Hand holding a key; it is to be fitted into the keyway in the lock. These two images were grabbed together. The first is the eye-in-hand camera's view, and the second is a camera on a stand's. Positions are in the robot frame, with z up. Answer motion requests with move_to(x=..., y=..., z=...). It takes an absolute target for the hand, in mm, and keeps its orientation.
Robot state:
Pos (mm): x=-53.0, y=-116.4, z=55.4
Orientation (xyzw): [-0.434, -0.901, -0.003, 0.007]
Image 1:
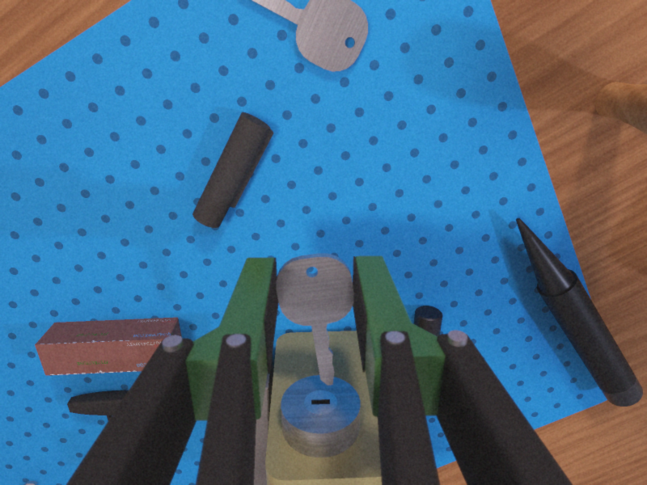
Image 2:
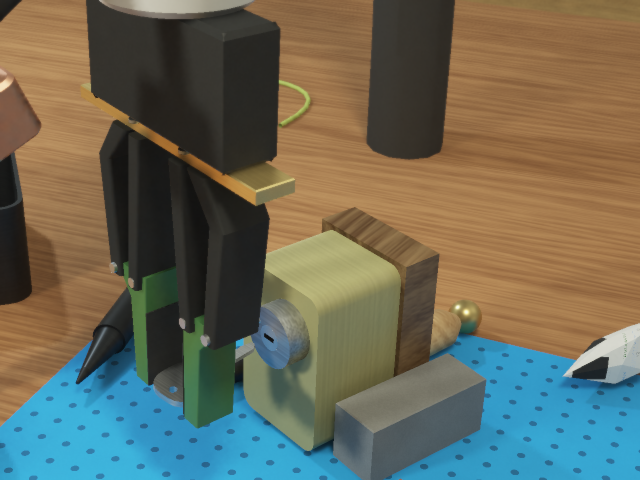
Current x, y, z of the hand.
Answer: x=-53.0, y=-116.4, z=55.4
